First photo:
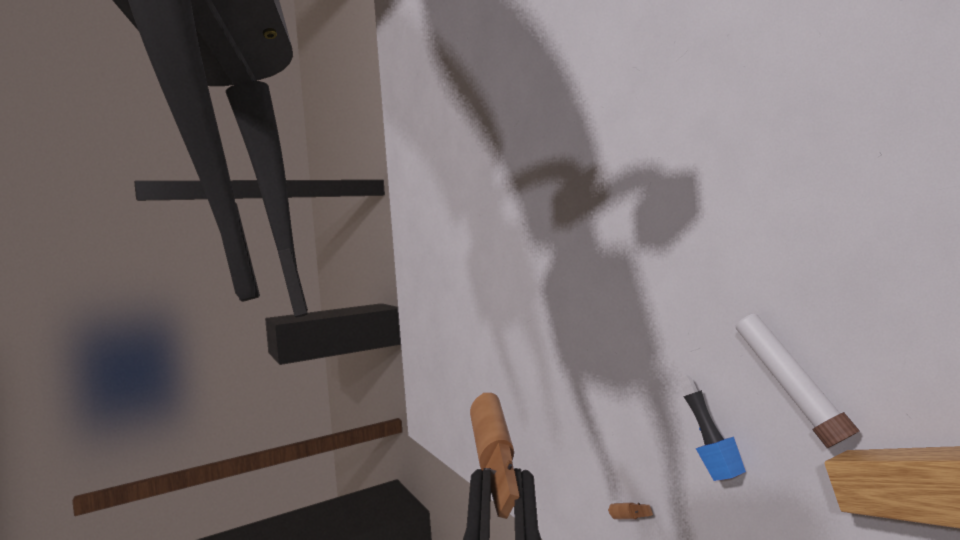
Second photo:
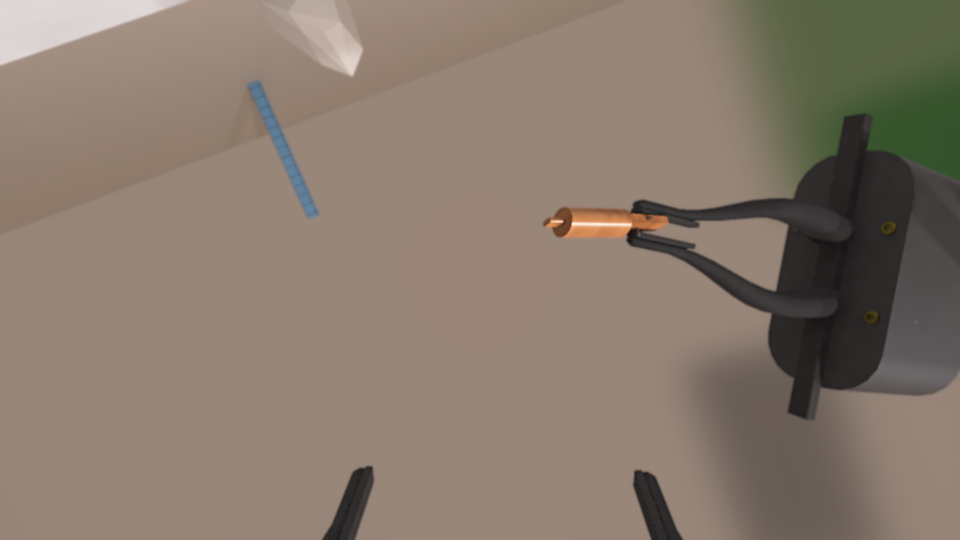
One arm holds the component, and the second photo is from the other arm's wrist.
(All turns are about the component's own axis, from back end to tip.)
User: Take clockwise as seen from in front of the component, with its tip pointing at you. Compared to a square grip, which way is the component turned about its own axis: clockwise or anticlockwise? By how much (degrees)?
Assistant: Anticlockwise, 24.8 degrees

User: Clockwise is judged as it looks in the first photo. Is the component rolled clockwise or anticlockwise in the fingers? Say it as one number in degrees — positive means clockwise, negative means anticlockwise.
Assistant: 24.8

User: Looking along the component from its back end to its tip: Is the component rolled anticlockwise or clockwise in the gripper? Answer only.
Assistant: Clockwise

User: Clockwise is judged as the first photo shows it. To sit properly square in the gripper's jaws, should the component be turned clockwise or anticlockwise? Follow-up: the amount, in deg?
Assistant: Anticlockwise, 24.8 degrees
